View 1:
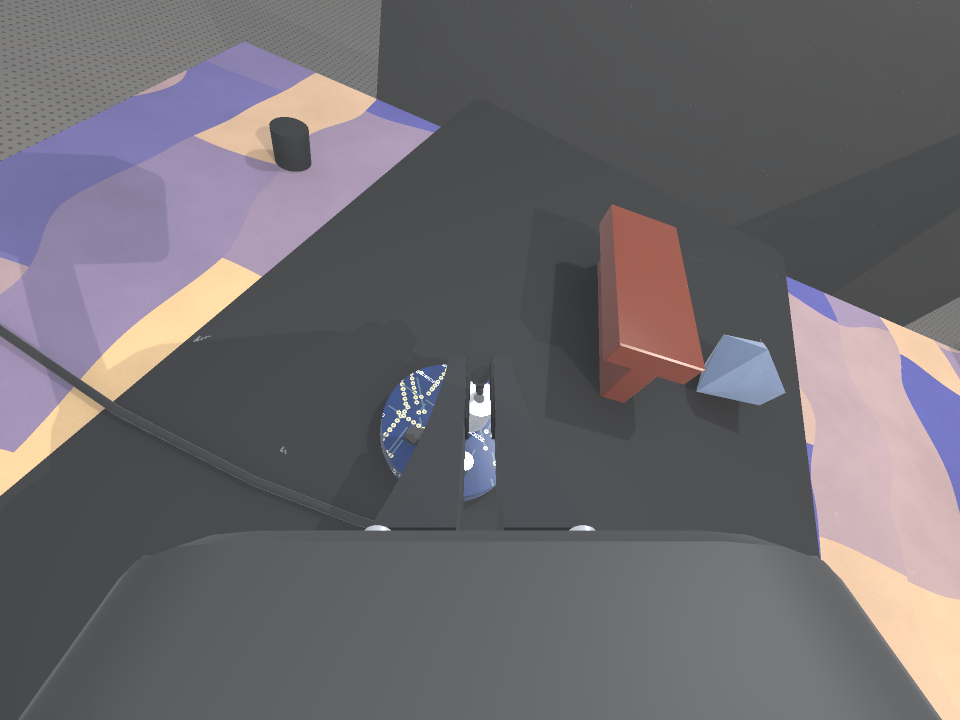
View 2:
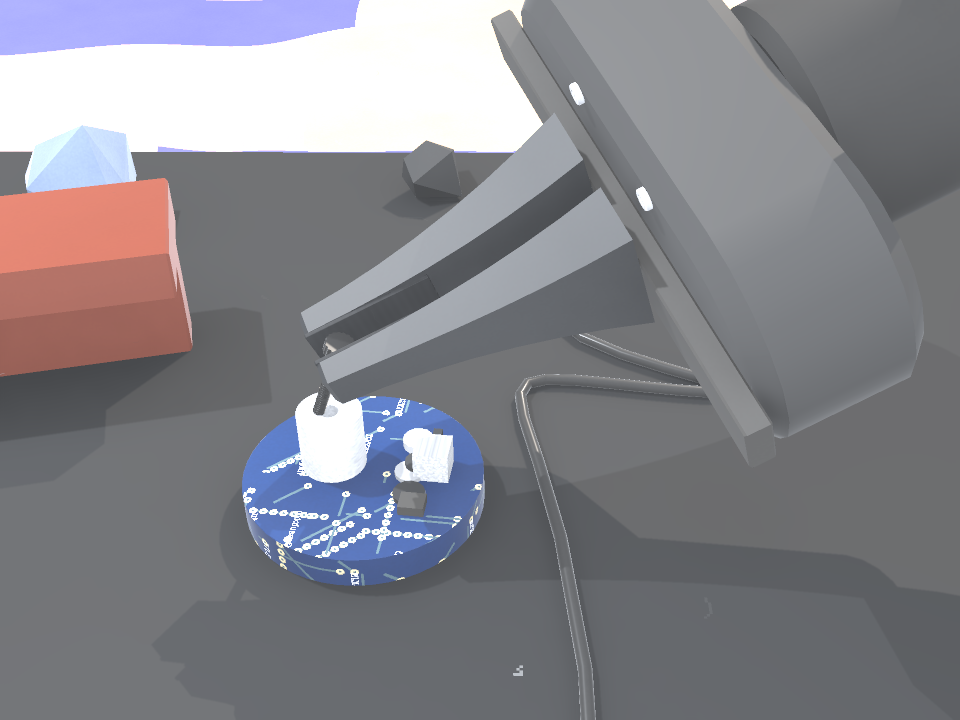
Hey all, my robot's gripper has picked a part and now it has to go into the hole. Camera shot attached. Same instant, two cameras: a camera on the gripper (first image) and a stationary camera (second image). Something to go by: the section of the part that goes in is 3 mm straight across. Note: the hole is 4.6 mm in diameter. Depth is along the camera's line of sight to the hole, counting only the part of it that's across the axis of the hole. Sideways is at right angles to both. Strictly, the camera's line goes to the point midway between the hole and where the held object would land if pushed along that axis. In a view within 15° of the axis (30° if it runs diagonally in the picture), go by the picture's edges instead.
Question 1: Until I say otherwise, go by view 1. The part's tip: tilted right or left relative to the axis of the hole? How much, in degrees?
right, 7 degrees

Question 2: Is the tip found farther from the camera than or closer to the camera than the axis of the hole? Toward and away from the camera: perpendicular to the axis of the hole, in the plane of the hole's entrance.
farther

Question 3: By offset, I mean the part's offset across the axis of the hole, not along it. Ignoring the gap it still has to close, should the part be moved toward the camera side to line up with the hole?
Yes

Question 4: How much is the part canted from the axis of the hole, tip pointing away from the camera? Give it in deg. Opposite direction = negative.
19
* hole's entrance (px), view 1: (479, 397)
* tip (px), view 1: (479, 391)
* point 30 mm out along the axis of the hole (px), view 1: (502, 357)
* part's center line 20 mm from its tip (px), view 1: (479, 377)
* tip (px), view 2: (318, 411)
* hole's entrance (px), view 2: (328, 411)
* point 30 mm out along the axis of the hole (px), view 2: (316, 308)
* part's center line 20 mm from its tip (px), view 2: (336, 355)
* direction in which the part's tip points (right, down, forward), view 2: [-0.30, 0.66, 0.69]
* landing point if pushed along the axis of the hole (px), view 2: (318, 413)
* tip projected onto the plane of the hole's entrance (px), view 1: (479, 392)

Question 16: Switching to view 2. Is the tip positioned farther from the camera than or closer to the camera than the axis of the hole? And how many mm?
closer, 0.3 mm
